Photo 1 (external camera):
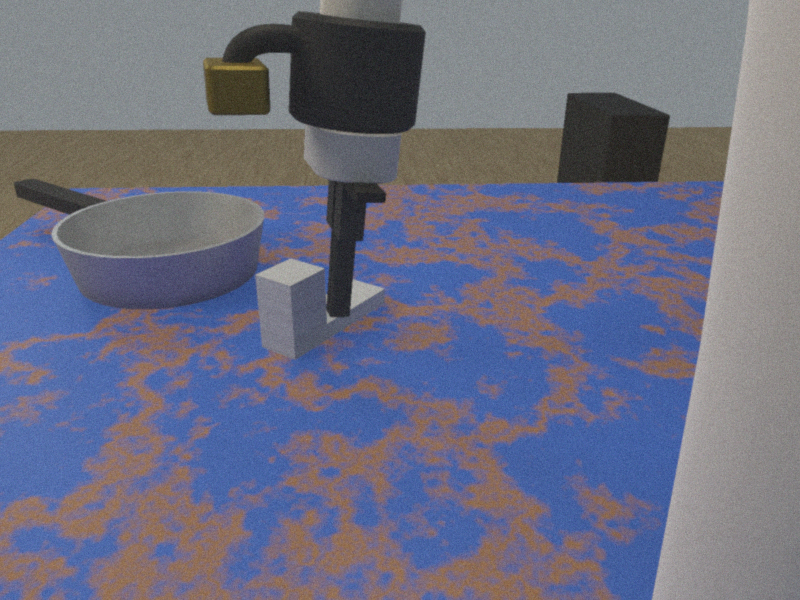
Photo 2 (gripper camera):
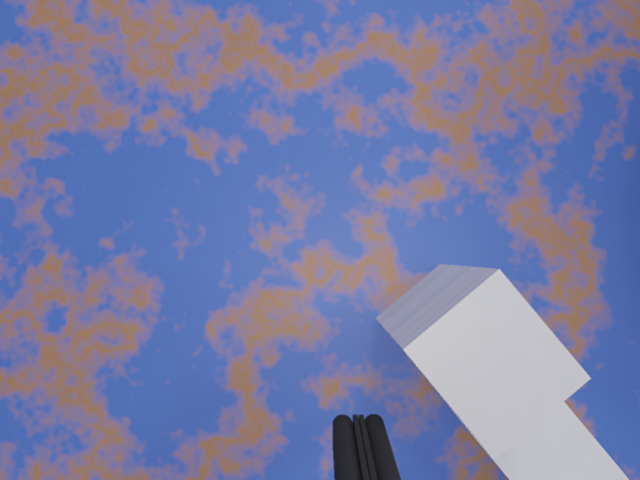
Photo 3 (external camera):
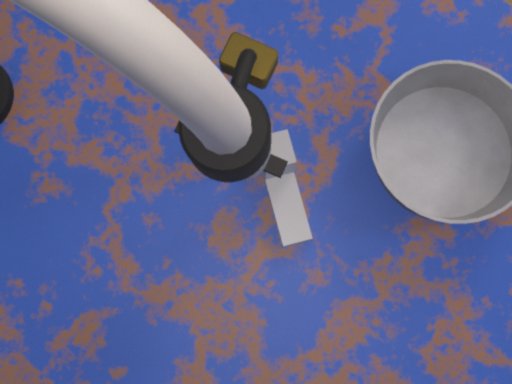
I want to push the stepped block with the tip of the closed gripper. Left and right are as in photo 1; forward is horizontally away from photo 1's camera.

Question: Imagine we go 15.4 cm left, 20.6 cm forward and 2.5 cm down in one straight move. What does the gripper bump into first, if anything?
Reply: The stepped block
